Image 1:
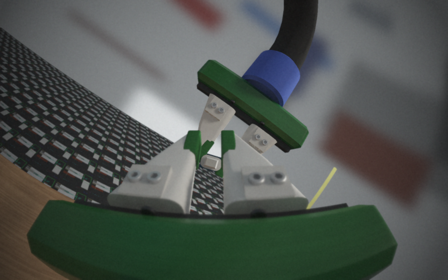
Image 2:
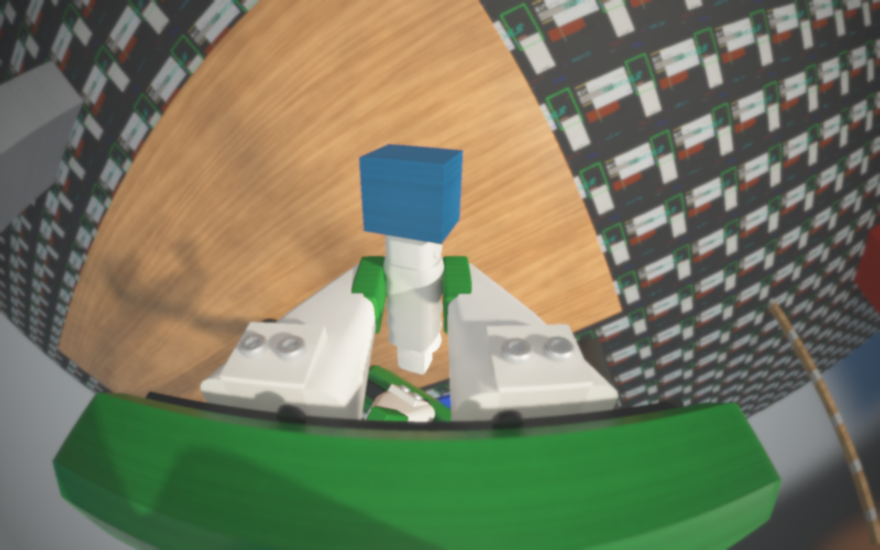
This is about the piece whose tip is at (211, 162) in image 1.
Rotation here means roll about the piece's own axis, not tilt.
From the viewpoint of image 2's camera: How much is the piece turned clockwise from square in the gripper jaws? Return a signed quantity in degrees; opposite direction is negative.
+19.5
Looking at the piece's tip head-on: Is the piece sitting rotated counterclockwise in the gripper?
yes
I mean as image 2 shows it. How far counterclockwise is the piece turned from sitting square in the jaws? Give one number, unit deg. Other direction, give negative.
-19.5
